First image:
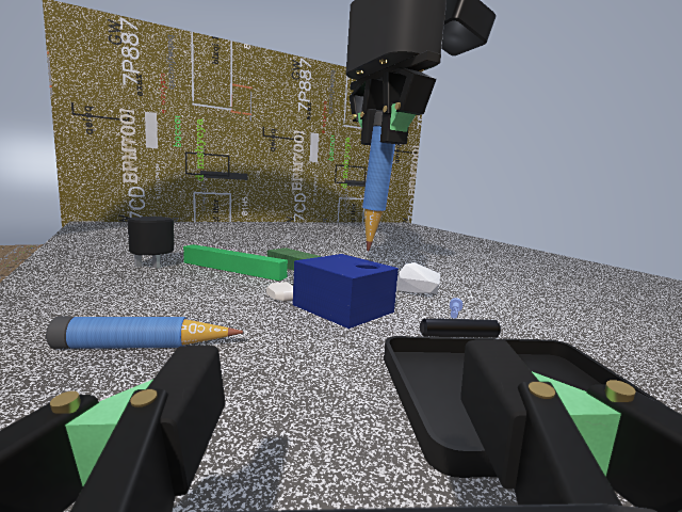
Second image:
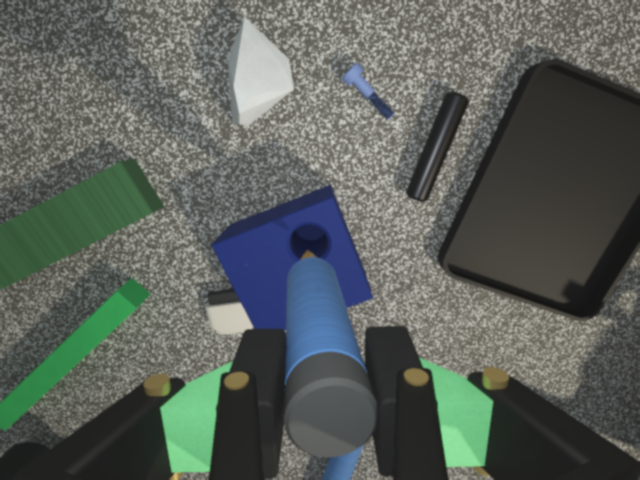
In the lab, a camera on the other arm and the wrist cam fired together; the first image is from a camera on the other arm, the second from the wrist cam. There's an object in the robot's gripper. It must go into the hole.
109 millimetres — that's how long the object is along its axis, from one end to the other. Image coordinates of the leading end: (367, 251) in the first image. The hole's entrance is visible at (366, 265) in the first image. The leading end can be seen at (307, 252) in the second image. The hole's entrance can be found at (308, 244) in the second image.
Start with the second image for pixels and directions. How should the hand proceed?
Swing the object's back end 4 deg to the left, pivoting on its leading end. Then guide it straight in.
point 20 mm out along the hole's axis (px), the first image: (368, 242)
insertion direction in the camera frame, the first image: [-0.06, 0.98, 0.20]
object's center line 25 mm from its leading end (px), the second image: (310, 270)
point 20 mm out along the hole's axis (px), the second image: (307, 257)
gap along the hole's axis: 12.4 mm
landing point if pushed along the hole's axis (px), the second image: (308, 244)
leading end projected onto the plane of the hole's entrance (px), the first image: (366, 265)
